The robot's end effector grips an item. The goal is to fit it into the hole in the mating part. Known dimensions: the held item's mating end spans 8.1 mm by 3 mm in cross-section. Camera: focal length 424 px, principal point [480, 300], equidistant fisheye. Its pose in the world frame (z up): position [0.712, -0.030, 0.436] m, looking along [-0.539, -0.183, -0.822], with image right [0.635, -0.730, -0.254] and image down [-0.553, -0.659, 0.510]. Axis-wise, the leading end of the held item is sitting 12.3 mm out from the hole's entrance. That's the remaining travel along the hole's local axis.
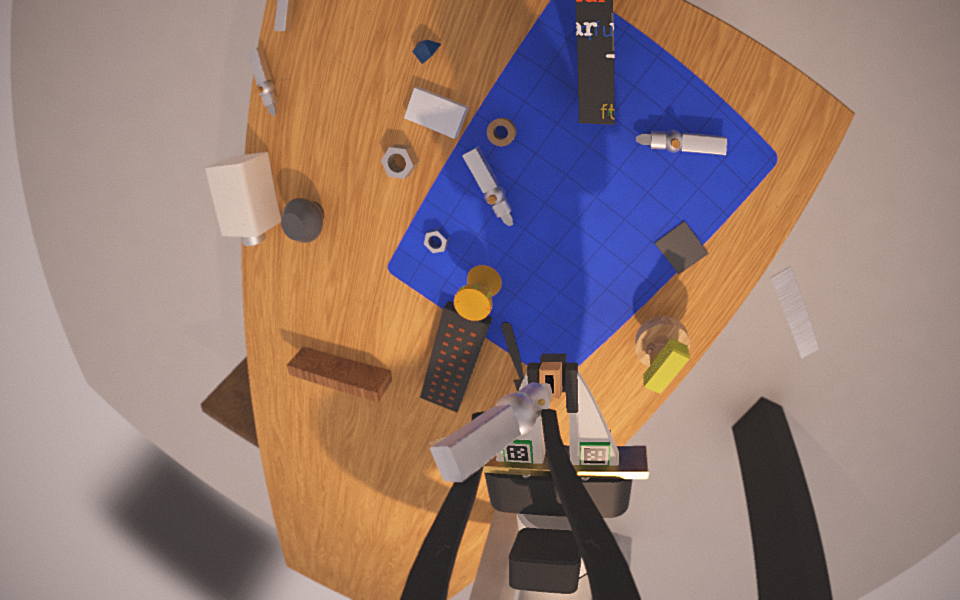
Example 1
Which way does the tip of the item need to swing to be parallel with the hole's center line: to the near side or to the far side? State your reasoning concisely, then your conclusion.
Tip at [549, 387]
50 mm back along its center line: [481, 439]
If it were straight, that would be at [531, 438]
The difference has a component of 24.1 px to the far side
At about 2.52 px/mm, that's 24.1 / 2.52 = 9.6 mm
Its tail end leans asin(9.6 / 50) = 11° that way, so its tip points to the near side
=> far side
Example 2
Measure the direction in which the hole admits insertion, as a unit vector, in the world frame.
[-0.26, -0.28, -0.92]
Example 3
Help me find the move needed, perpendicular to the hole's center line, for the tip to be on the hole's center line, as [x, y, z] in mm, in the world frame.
[-2.8, -0.8, 1.1]
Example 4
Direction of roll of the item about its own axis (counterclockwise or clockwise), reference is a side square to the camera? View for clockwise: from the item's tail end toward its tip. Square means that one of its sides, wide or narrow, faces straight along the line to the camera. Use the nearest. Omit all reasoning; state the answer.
clockwise
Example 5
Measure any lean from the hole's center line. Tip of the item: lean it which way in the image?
Left
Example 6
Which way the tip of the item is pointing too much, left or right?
It points too much to the right.
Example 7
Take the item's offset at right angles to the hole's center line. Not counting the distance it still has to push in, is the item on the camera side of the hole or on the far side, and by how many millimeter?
On the camera side, 3.1 mm.
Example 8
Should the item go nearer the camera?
No
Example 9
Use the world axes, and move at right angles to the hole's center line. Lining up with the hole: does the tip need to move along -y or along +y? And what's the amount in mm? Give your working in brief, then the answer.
Move right ≈ -0.7 mm, along [0.53, -0.84, 0.11]
Move to the far side ≈ 3.1 mm, along [-0.81, -0.46, 0.37]
y: -0.7 × -0.84 + 3.1 × -0.46 = -0.8 mm
=> -y, 0.8 mm
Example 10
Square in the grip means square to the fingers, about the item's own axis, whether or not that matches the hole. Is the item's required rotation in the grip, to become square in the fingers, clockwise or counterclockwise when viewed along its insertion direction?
Clockwise
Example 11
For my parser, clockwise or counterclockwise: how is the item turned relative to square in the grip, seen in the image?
counterclockwise
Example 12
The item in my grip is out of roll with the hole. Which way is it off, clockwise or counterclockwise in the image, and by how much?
Counterclockwise, by 19°.
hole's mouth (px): [549, 384]
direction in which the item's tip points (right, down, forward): [0.60, -0.21, 0.77]
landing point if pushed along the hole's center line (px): [553, 379]
